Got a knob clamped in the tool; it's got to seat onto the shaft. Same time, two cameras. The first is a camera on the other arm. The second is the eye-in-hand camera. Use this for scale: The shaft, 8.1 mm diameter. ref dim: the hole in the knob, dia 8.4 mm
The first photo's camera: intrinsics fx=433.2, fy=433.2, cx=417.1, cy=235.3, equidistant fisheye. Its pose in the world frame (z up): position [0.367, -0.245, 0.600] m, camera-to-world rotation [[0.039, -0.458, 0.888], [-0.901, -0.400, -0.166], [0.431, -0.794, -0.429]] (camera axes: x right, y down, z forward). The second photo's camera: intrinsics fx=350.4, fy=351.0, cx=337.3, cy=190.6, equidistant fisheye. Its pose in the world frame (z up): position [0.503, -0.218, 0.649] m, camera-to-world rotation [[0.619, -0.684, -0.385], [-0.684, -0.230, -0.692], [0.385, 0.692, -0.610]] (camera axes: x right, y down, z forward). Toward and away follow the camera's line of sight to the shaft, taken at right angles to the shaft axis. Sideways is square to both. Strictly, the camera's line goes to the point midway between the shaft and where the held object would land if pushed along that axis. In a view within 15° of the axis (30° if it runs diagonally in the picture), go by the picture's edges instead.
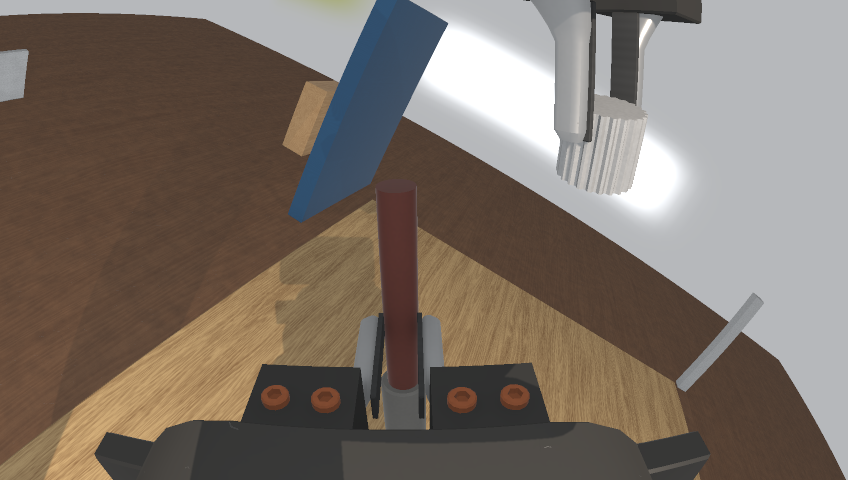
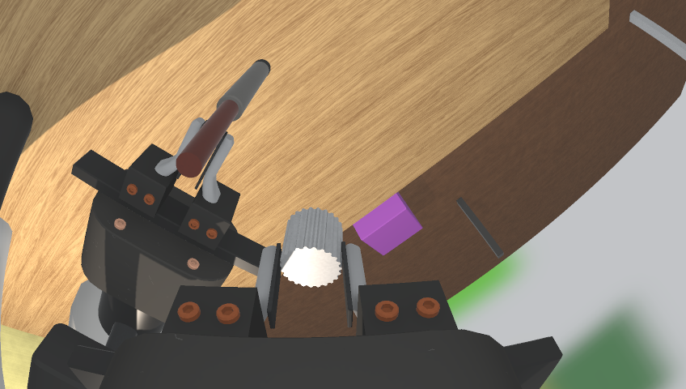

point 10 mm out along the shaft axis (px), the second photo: (176, 182)
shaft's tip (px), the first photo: (396, 185)
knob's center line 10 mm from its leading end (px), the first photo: (602, 132)
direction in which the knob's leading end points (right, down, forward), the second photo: [0.03, -0.60, 0.80]
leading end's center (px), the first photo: (594, 175)
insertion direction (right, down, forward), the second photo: [-0.05, -0.51, 0.86]
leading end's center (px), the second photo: (314, 228)
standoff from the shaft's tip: 1 mm
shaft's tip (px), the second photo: (188, 165)
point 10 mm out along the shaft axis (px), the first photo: (394, 135)
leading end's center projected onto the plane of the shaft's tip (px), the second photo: (314, 226)
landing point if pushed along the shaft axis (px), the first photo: (593, 181)

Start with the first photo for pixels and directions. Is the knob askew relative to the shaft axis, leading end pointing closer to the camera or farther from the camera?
farther

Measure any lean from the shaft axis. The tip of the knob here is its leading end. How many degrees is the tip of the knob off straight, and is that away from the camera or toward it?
8°, away from the camera
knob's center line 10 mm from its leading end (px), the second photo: (311, 253)

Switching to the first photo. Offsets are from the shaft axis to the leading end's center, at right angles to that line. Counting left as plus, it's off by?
-40 mm

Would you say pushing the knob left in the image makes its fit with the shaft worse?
No

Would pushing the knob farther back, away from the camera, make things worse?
Yes

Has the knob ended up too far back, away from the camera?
Yes

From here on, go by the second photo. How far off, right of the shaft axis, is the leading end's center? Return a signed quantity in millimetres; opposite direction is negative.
41

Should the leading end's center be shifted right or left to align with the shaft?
left

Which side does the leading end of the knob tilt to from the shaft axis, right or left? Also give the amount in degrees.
2° right

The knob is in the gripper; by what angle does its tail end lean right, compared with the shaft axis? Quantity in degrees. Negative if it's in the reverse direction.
-2
